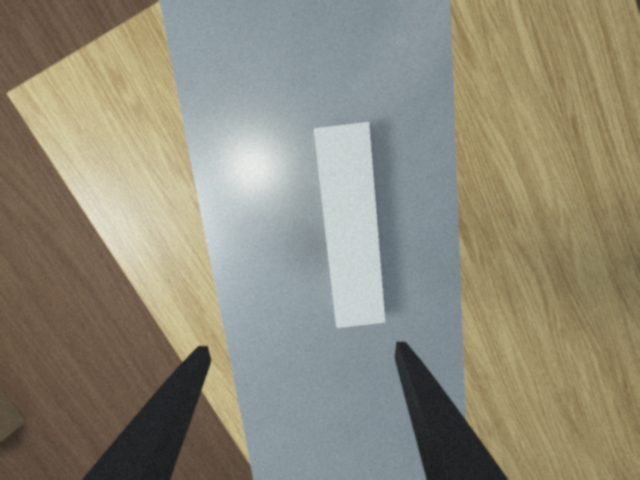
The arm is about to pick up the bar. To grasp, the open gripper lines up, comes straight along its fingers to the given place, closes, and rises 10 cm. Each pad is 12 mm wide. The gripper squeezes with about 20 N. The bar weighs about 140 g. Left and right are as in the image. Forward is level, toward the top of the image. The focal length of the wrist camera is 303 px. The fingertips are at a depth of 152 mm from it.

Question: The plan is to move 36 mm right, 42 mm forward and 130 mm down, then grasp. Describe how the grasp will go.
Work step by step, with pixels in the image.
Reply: Open fingertips: [298, 229] and [401, 227]
Their height above the table: 9 mm
Way in: clear.
The fingers overlap it by 12 mm from their tips.
Width at the pads: 45 mm
Once gripped, the pads press on it about 5° from head-on.
Weight: about 140 g
Center of mass: [350, 229]
The pads can hold that.
Answer: It's held firmly, and lifts cleanly.

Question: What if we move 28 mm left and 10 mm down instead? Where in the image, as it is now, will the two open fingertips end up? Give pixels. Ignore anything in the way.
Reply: [163, 342] and [337, 338]

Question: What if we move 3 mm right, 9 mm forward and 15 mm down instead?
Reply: [223, 322] and [393, 319]

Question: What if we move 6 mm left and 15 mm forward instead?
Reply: [195, 324] and [384, 320]

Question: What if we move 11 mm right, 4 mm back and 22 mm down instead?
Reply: [242, 337] and [404, 333]

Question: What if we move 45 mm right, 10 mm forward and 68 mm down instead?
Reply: [305, 287] and [435, 284]

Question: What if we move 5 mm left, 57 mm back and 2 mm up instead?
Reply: [206, 451] and [381, 448]

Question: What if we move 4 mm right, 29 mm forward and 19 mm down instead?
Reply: [226, 285] and [396, 281]

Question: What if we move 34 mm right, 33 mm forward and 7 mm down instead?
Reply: [277, 285] and [462, 282]
